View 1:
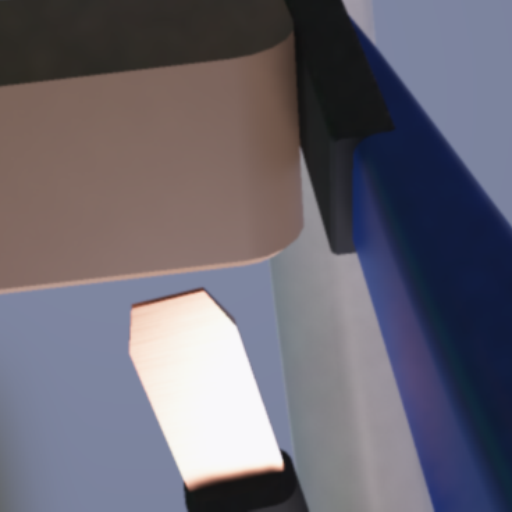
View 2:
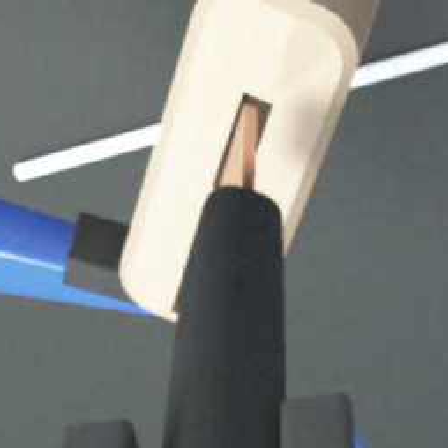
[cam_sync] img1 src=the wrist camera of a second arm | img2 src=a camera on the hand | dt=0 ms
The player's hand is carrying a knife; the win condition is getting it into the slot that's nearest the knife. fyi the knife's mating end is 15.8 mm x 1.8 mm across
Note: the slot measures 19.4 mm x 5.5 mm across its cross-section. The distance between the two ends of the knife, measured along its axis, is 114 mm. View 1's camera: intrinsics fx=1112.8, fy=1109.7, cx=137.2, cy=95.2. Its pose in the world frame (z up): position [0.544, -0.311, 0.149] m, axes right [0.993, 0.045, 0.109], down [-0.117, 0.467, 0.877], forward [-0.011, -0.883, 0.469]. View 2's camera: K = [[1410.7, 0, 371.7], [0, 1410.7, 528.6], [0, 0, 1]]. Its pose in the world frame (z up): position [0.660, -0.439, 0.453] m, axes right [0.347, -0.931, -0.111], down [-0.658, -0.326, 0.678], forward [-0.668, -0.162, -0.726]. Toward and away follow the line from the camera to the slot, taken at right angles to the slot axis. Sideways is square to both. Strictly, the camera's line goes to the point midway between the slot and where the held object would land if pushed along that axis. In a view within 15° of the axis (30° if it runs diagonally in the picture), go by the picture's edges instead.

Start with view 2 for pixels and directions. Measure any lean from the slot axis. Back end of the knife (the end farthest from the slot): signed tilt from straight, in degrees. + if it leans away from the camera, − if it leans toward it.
-11°
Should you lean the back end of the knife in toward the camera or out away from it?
away
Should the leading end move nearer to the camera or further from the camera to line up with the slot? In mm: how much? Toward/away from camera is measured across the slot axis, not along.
further, 8.6 mm
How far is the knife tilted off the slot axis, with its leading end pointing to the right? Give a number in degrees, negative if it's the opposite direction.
-7
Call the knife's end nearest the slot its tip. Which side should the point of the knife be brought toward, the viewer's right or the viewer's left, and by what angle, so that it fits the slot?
The viewer's right, 7°
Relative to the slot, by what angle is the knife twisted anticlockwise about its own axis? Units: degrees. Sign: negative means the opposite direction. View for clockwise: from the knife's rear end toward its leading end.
1
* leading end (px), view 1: (167, 297)
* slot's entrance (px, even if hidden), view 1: (94, 230)
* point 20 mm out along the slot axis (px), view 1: (112, 346)
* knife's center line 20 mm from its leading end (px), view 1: (202, 388)
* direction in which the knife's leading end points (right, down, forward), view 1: [-0.28, -0.78, -0.56]
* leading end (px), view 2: (237, 135)
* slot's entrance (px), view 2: (241, 146)
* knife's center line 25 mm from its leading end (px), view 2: (234, 196)
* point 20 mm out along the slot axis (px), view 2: (216, 205)
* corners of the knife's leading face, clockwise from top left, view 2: (244, 103), (249, 105), (231, 165), (226, 164)
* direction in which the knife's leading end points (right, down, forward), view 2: [-0.06, -0.58, 0.81]
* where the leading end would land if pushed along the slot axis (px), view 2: (252, 101)
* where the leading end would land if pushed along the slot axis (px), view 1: (158, 225)
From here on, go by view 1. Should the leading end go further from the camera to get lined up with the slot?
yes
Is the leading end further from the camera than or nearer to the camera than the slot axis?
nearer
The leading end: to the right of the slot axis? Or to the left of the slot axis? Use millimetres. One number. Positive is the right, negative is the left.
8.7
